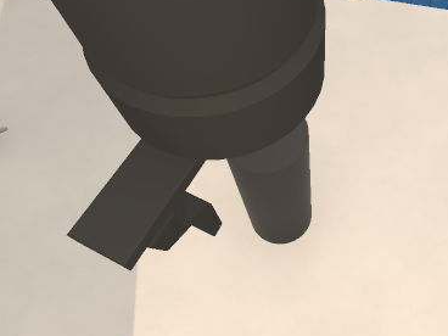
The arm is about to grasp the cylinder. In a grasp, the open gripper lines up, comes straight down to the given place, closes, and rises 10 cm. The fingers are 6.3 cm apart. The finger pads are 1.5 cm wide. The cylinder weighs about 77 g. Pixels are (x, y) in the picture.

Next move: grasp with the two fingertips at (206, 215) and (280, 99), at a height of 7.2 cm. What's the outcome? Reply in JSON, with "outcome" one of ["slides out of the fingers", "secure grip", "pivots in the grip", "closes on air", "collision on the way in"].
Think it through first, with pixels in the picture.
Way in: clear.
The fingers overlap it by 1.7 cm from their tips.
Width at the pads: 3.5 cm
Once gripped, the pads press on it about 10° from head-on.
Weight: about 77 g
Center of mass: (274, 181), 1.0 cm horizontally from the middle of where it's gripped
The pads can hold that.
Answer: {"outcome": "secure grip"}
